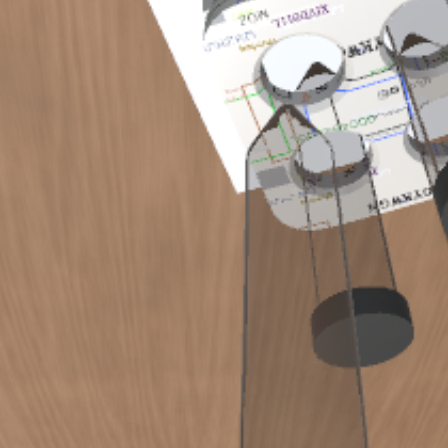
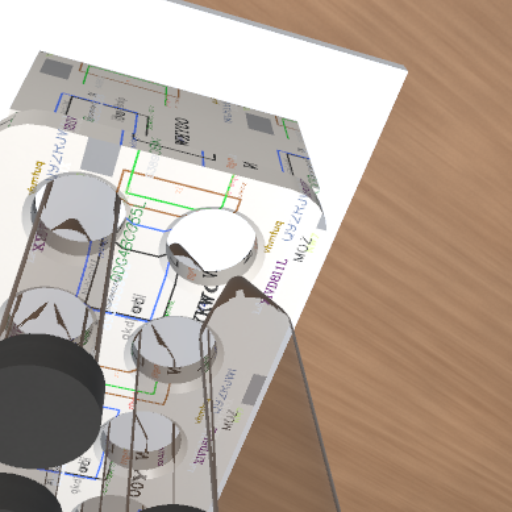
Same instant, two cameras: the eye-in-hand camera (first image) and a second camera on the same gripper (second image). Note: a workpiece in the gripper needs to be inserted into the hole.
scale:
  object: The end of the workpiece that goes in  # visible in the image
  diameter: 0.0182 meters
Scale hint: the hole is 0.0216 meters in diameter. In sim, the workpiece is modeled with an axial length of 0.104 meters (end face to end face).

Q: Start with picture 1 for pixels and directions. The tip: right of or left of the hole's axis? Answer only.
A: left

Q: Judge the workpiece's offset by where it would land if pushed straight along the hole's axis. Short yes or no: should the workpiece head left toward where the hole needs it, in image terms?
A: No

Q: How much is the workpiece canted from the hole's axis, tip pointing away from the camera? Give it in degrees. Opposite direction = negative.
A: +1

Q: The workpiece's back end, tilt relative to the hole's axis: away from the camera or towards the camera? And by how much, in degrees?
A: towards, 1 degree

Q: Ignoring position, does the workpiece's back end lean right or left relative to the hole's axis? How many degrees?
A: left, 2 degrees

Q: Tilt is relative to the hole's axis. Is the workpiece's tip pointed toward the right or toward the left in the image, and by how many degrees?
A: Toward the right, 2°

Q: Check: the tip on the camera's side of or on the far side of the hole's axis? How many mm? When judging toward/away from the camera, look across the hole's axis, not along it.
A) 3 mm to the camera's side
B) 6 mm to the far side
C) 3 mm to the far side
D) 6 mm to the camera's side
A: A
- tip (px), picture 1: x=286, y=112
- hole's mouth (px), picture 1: x=303, y=75
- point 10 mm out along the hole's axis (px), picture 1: x=307, y=100
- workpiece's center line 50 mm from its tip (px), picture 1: x=297, y=285
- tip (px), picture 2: x=237, y=284
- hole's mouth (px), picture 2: x=212, y=252
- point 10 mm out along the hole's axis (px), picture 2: x=213, y=278
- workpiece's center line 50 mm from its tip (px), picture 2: x=271, y=485
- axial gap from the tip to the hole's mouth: 17 mm
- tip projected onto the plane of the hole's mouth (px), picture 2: x=232, y=240
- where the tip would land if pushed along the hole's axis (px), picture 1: x=281, y=69
